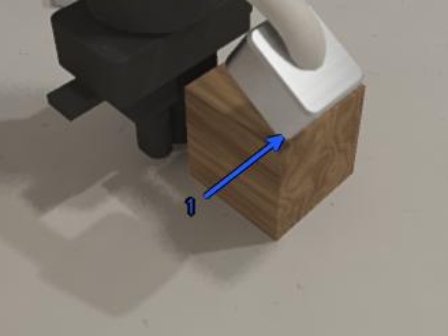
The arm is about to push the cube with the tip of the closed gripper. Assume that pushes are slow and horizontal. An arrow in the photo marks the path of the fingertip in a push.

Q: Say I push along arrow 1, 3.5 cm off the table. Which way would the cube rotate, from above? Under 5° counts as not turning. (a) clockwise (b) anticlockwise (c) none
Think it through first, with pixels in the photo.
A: The push goes from (206, 195) to (280, 137).
In the photo, it goes mostly right.
The center of mass is at (273, 132). Projected to the push's height, it's at (273, 120).
The push's line passes below the center of mass.
Pushing right, below the center of mass, turns it counterclockwise.
Answer: b
